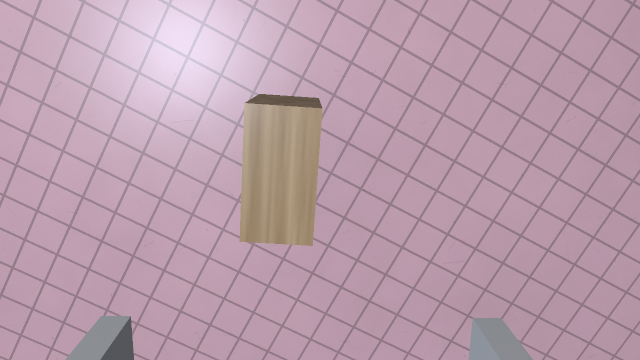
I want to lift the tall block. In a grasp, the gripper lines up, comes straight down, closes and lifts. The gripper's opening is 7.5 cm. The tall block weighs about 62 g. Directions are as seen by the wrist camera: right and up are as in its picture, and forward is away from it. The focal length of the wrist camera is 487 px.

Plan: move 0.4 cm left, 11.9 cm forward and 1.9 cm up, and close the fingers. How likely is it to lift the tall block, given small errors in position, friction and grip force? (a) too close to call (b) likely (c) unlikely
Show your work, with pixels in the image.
Open fingertips: (222, 222) and (383, 224)
Their height above the table: 3.2 cm
Way in: clear.
The fingers overlap it by 2.9 cm from their tips.
Width at the pads: 3.0 cm
Once gripped, the pads press on it head-on.
Weight: about 62 g
Center of mass: (283, 162), 2.6 cm horizontally from the middle of where it's gripped
The pads can hold that.
Answer: b

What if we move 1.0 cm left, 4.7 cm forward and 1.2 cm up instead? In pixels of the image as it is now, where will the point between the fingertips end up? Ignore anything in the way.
(277, 265)

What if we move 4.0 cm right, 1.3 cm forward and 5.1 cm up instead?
(465, 132)

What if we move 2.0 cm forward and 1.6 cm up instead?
(305, 266)

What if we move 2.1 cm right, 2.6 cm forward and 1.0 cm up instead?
(382, 285)

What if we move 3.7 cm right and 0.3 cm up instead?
(466, 339)
